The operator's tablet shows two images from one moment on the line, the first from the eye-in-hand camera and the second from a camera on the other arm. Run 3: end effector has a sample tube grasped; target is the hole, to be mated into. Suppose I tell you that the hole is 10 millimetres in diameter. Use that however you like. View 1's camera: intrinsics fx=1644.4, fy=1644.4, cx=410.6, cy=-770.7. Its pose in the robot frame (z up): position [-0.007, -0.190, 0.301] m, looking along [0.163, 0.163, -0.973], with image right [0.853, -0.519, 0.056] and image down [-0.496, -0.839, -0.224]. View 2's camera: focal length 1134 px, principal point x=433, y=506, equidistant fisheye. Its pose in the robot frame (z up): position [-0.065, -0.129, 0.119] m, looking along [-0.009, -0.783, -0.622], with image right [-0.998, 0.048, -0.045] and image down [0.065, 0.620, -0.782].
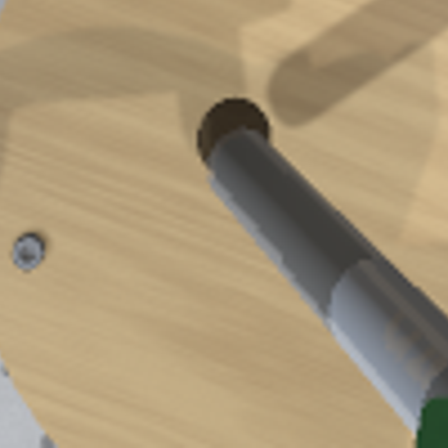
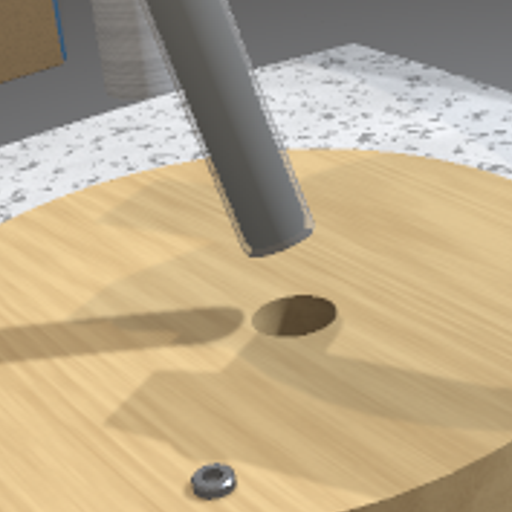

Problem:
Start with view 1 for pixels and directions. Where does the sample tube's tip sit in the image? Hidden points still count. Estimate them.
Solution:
x=237, y=163
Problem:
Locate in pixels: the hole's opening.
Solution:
x=234, y=138
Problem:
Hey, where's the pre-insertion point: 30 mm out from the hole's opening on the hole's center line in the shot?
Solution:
x=221, y=218
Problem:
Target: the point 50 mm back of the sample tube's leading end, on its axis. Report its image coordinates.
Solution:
x=368, y=305
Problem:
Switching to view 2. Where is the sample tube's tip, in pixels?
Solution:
x=281, y=242
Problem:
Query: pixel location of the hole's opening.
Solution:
x=294, y=315
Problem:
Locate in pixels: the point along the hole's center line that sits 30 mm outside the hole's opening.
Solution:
x=264, y=66
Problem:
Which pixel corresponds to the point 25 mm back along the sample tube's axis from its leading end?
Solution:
x=197, y=37
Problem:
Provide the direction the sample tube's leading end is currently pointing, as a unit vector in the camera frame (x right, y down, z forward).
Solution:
[0.32, 0.82, 0.48]
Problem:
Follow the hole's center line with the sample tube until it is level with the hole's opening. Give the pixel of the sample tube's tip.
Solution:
x=289, y=312
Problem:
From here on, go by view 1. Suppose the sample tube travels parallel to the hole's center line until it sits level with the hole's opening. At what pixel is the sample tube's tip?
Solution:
x=241, y=141
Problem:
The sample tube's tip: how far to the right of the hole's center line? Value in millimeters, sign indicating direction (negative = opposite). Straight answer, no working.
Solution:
+1.0
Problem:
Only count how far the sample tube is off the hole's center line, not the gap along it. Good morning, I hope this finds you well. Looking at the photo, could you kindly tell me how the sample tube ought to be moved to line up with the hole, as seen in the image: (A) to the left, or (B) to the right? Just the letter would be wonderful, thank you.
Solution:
A
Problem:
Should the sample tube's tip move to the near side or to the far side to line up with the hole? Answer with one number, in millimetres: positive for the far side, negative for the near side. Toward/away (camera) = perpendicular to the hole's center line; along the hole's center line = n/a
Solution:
-0.3
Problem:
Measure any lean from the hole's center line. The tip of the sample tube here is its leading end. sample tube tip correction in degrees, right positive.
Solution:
18
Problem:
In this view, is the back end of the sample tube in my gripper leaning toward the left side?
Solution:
No
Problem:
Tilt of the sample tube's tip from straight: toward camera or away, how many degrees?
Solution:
Away, 3°
